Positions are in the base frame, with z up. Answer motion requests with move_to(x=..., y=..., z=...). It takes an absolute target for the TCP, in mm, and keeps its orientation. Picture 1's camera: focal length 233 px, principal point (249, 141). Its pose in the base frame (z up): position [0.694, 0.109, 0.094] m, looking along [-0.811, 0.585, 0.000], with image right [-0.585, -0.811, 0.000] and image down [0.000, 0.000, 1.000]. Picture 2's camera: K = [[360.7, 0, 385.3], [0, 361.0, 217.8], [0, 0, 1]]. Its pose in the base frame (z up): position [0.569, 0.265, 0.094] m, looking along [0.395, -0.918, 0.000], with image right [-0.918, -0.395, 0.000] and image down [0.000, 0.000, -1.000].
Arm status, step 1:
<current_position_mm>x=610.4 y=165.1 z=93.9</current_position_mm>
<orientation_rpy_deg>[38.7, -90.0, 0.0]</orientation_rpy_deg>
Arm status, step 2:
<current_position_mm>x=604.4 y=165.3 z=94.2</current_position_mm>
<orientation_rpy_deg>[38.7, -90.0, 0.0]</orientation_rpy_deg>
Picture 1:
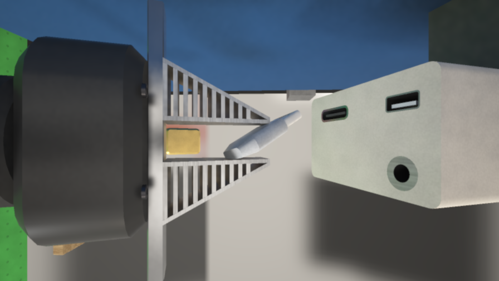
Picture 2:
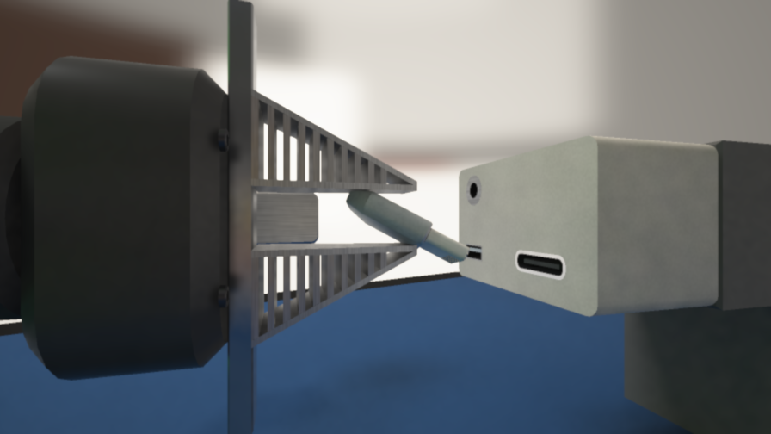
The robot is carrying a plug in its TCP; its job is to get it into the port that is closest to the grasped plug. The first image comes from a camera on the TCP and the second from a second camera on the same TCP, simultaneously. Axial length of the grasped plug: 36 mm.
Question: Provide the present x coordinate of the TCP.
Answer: 604.4
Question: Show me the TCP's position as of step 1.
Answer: x=610.4 y=165.1 z=93.9
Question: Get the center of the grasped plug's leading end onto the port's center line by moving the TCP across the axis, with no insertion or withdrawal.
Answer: move_to(x=604.4, y=165.3, z=91.3)
